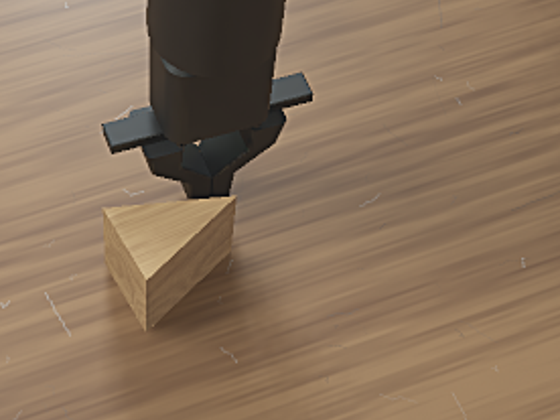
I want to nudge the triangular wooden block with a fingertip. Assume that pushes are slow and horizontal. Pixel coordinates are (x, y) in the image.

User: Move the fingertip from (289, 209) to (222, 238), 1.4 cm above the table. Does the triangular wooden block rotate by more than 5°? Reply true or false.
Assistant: false
